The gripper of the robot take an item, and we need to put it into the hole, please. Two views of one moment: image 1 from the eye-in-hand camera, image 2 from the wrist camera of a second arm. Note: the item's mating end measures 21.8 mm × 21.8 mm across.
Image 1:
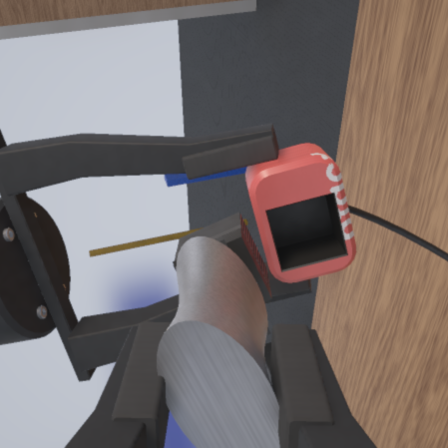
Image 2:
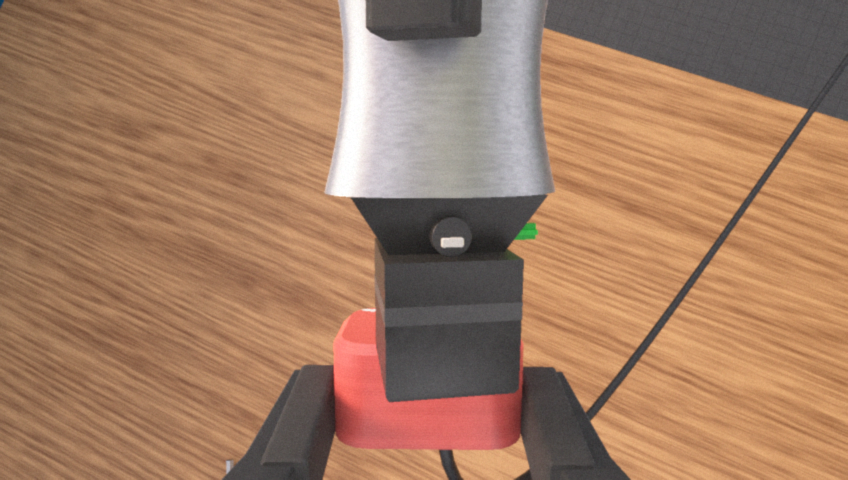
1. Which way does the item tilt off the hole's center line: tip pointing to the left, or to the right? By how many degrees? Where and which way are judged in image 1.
right, 2 degrees
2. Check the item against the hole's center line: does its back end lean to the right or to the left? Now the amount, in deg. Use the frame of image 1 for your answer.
left, 2 degrees
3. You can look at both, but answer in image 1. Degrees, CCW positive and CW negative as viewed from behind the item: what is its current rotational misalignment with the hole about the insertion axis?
10°
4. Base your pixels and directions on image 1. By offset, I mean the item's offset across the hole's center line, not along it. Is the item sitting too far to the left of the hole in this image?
Yes
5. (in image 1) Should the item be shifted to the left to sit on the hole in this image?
No
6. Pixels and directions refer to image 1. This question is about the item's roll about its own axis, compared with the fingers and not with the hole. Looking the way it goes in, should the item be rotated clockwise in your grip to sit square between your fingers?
Yes
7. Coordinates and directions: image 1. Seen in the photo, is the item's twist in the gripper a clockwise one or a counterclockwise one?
It's a counterclockwise twist.
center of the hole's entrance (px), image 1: (307, 233)
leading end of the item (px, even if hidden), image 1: (223, 252)
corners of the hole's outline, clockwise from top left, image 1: (267, 211), (333, 193), (346, 254), (282, 270)
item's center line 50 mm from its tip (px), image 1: (222, 332)
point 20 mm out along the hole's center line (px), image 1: (319, 257)
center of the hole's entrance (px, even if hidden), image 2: (443, 324)
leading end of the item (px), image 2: (440, 370)
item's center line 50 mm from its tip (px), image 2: (443, 83)
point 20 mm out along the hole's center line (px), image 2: (444, 239)
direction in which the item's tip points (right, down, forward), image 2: [0.00, 0.98, 0.18]
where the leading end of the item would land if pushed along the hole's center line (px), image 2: (440, 373)
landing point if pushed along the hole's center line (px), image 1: (223, 251)
